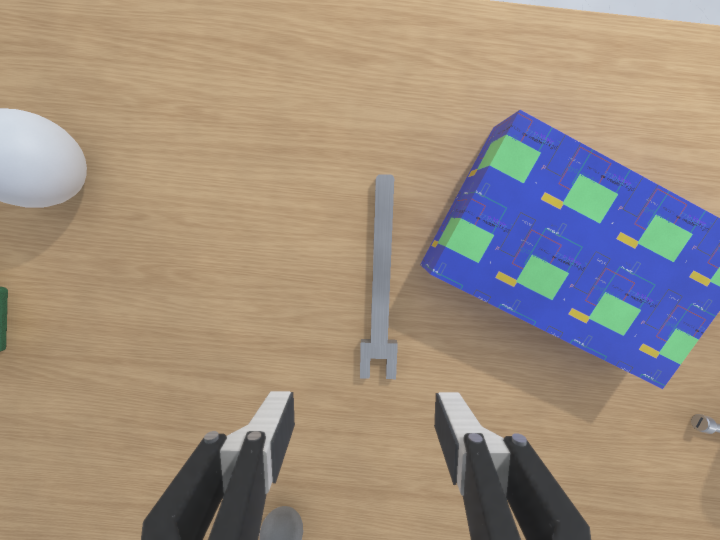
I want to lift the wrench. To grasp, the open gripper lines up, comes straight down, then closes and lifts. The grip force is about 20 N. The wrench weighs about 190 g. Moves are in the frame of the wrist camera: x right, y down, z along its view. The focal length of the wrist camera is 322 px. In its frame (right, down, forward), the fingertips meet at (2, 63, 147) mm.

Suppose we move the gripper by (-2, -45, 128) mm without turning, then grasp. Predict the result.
It's held firmly, and lifts cleanly.

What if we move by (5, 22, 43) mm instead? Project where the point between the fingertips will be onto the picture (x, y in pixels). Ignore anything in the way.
(372, 414)

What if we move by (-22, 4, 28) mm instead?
(322, 394)

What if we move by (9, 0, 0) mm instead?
(383, 409)

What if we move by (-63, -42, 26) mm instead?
(246, 309)
